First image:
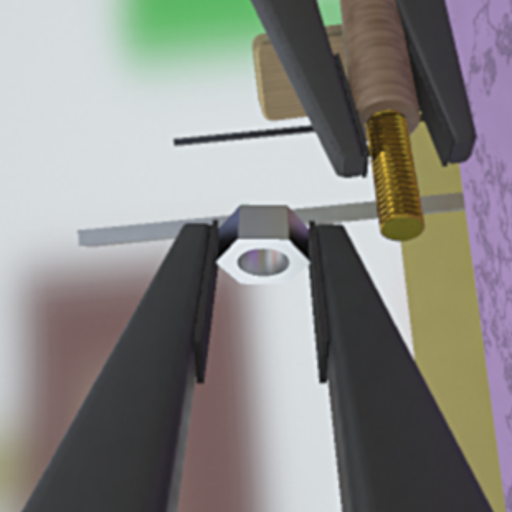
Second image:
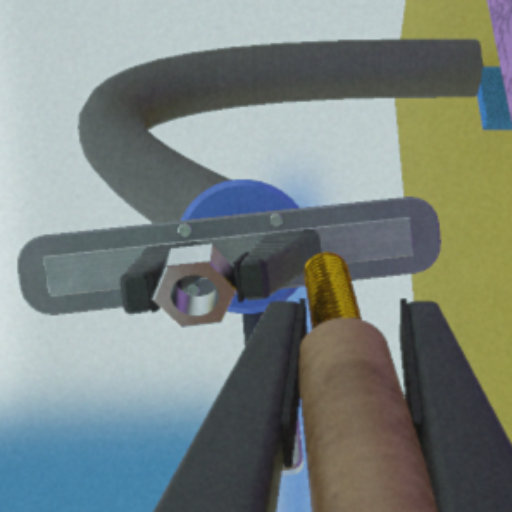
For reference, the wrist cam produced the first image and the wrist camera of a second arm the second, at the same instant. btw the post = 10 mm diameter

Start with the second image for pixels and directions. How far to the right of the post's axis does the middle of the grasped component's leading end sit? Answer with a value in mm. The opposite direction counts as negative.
-28.7

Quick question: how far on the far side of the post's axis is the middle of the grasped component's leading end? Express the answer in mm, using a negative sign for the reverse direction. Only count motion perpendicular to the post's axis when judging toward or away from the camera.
6.8
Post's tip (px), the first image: (402, 229)
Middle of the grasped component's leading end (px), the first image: (263, 227)
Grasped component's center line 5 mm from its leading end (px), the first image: (263, 247)
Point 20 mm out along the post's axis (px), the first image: (415, 315)
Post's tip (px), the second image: (326, 270)
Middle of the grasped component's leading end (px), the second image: (194, 295)
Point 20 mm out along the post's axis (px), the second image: (318, 232)
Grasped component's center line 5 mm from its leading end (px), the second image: (196, 284)
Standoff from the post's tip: 2.2 mm
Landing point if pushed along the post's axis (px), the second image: (193, 300)
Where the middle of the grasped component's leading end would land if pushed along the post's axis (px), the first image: (264, 218)

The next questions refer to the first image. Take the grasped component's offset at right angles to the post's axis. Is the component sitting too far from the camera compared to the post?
No

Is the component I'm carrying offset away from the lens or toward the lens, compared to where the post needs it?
It's offset toward the lens.
